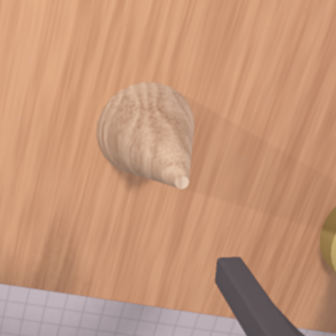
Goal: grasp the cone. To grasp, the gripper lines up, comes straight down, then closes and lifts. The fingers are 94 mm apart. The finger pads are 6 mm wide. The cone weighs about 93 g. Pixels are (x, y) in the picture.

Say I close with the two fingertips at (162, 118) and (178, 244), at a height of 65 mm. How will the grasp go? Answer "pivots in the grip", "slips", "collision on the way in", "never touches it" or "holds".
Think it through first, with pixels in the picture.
Way in: clear.
The fingers overlap it by 28 mm from their tips.
Width at the pads: 27 mm
Once gripped, the pads press on it about 20° from head-on.
Weight: about 93 g
Center of mass: (153, 142), 1 mm horizontally from the middle of where it's gripped
The pads can hold that.
Answer: holds
